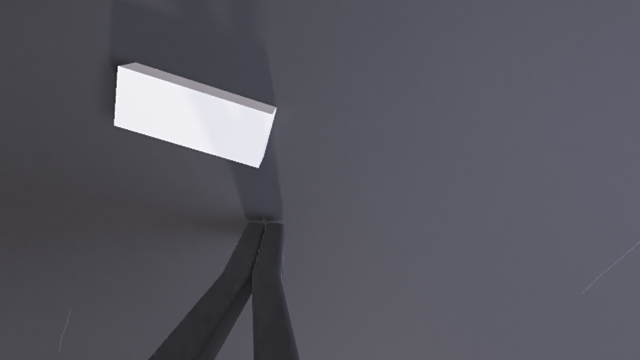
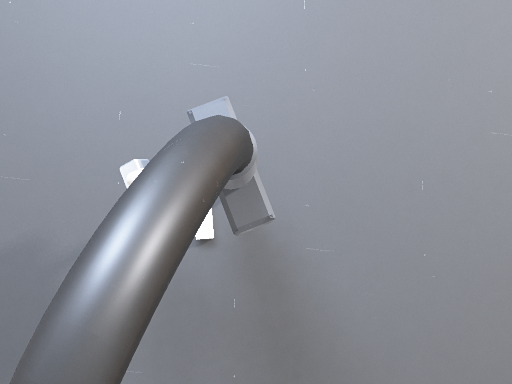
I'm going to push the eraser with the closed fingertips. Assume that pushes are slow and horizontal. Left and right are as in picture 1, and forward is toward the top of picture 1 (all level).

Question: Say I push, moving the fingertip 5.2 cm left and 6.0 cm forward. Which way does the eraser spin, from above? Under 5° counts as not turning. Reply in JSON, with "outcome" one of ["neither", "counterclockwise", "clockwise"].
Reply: {"outcome": "clockwise"}

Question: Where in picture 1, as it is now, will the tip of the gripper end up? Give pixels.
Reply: [104, 87]

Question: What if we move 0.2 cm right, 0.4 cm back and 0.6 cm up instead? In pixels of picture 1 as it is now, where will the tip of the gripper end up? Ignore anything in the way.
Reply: [267, 250]
